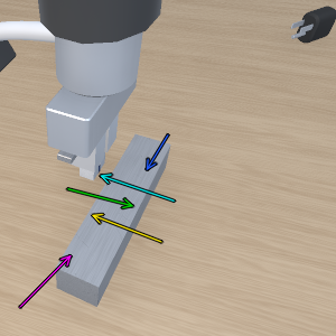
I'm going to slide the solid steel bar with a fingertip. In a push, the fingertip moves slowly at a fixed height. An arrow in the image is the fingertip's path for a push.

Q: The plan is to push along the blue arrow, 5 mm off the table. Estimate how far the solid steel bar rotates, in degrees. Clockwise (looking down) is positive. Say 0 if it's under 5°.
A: 0
